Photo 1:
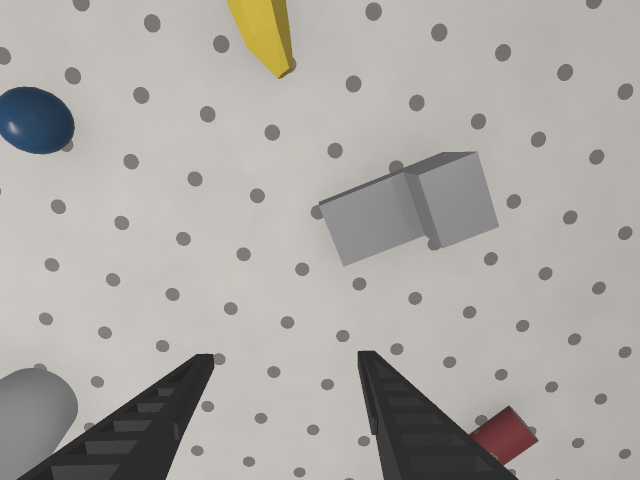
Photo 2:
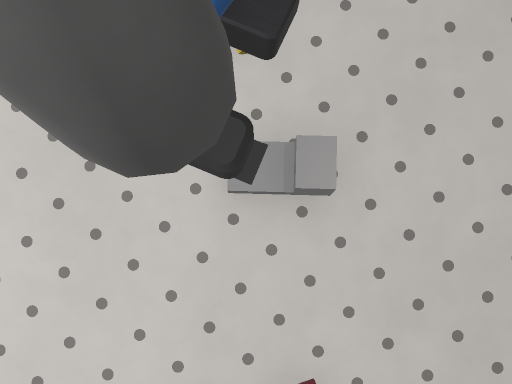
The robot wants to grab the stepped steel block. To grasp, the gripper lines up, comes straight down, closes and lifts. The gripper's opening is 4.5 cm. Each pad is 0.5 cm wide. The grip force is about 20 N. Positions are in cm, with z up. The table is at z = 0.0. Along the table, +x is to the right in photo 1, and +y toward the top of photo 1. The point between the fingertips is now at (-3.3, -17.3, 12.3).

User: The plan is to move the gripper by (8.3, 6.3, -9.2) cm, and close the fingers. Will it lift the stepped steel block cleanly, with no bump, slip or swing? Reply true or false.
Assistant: false

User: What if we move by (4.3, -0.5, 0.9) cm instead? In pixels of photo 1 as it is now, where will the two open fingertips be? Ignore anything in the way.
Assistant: (351, 392) and (503, 389)

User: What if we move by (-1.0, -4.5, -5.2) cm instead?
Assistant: (228, 383) and (321, 381)

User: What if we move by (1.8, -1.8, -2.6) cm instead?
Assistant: (280, 365) and (394, 362)

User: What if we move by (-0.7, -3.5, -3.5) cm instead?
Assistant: (224, 389) and (329, 387)
